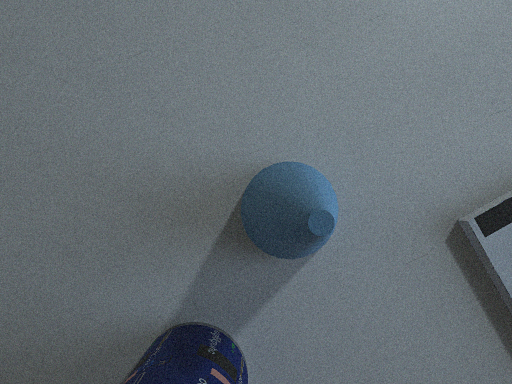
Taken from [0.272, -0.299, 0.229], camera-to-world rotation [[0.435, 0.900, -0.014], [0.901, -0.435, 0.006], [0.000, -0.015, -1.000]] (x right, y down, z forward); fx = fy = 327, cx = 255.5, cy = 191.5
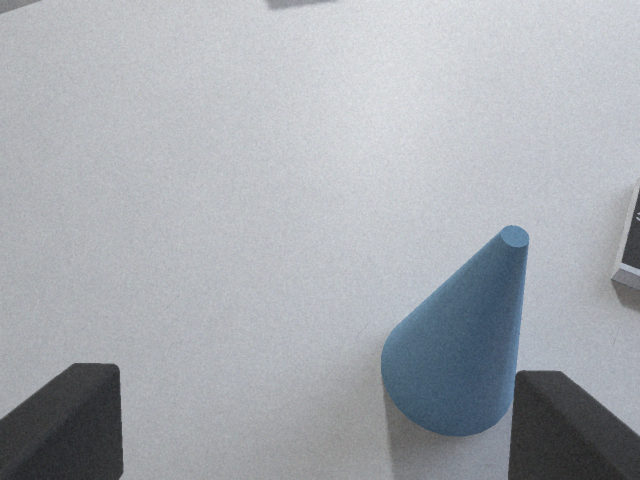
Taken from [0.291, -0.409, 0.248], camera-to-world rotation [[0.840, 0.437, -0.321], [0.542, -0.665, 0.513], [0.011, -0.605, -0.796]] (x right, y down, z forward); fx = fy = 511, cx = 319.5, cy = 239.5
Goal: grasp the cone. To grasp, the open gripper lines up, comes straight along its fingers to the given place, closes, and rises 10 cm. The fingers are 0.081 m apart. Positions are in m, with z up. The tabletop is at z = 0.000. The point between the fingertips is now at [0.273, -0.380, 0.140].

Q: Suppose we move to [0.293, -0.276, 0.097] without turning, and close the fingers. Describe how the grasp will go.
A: It's held firmly, and lifts cleanly.

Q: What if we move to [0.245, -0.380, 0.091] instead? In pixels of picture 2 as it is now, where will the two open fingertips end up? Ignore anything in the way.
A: [105, 422] and [373, 427]
